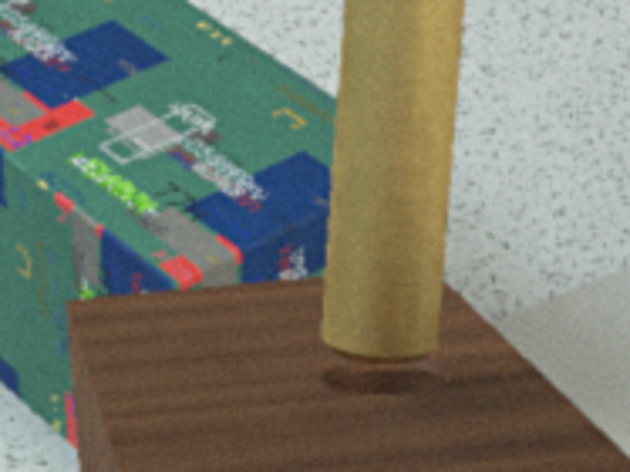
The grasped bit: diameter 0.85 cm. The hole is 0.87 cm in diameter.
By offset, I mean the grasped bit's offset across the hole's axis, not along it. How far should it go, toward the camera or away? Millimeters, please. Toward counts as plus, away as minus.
-4.2 mm
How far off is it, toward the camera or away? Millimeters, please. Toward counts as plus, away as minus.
+4.2 mm
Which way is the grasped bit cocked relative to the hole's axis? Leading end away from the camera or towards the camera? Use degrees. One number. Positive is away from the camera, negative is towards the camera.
2
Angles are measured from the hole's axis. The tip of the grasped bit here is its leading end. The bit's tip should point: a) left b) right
b
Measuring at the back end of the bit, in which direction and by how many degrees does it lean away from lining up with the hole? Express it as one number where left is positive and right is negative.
-7°
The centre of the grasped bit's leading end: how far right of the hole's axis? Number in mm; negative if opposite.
-0.6
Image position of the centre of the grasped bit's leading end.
(378, 350)
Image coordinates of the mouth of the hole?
(388, 375)
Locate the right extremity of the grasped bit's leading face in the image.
(425, 353)
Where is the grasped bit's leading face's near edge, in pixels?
(379, 364)
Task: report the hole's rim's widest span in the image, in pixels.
116
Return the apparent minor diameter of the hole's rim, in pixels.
32
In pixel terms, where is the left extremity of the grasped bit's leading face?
(332, 347)
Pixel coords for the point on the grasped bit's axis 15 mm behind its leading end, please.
(393, 148)
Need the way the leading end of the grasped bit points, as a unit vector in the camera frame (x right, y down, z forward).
[-0.06, 0.96, 0.27]
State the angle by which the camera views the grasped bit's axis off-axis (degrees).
73
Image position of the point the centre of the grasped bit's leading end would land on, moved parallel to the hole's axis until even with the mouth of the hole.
(380, 391)
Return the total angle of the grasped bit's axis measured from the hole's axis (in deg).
7
